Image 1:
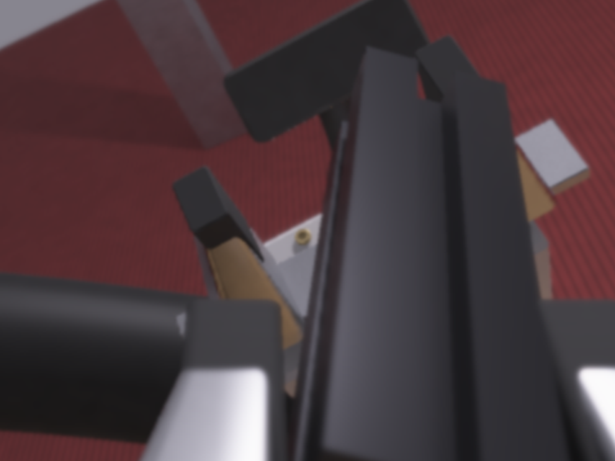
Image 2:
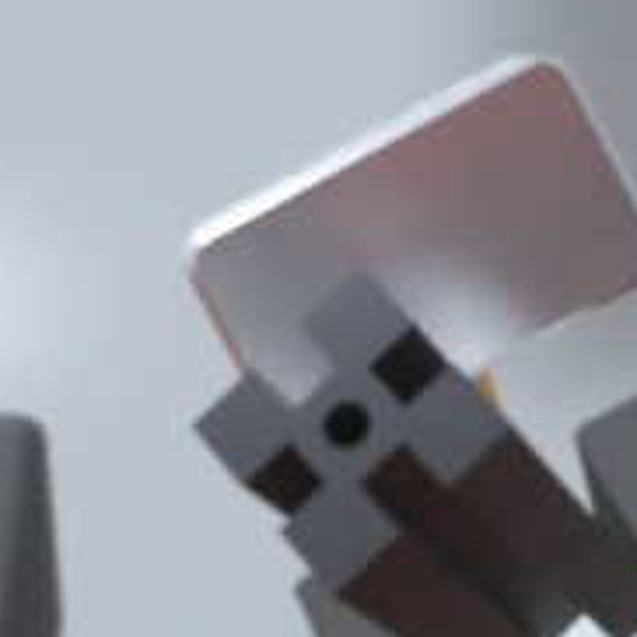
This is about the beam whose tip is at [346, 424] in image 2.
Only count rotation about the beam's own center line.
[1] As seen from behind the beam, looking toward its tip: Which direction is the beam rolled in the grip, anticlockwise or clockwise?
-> Clockwise
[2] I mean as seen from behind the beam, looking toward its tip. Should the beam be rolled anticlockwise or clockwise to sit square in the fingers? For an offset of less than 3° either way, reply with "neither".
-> Anticlockwise
